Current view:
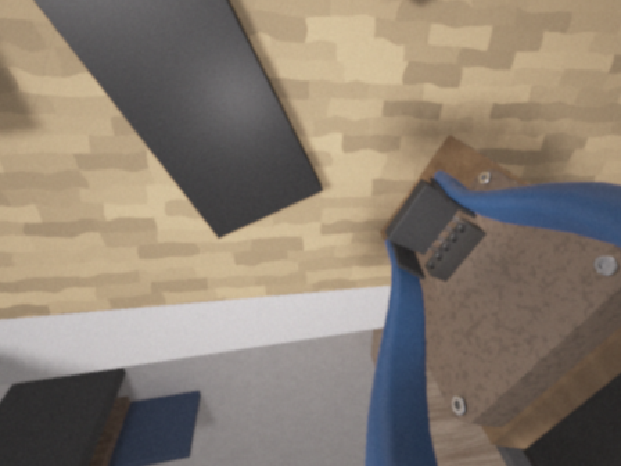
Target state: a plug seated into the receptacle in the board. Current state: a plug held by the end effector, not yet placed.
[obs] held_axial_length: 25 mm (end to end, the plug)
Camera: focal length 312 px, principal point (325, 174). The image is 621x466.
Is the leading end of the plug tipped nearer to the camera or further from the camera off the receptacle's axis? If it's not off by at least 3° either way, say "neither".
nearer

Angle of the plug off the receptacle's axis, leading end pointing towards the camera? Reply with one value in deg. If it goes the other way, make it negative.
6

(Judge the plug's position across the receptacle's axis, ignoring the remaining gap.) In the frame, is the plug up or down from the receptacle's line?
It's up from the line in the frame.

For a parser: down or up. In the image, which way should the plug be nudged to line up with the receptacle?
down

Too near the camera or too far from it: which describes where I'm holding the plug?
Too near the camera.

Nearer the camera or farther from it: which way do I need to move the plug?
Farther from it.

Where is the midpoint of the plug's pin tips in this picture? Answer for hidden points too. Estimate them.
(455, 232)

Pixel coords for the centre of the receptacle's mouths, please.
(446, 247)

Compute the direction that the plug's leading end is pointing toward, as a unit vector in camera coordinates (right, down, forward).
[0.88, 0.41, 0.24]

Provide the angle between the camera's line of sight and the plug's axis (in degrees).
52°

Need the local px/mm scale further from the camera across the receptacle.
1.9

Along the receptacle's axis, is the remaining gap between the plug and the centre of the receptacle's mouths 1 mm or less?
yes

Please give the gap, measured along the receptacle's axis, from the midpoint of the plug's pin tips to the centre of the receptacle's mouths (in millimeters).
0 mm

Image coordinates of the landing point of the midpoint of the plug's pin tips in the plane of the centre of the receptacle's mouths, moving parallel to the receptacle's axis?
(456, 233)

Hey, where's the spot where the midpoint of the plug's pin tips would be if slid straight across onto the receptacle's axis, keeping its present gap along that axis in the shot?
(445, 247)

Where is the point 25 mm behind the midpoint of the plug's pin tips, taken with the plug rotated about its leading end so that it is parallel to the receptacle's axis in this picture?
(408, 212)
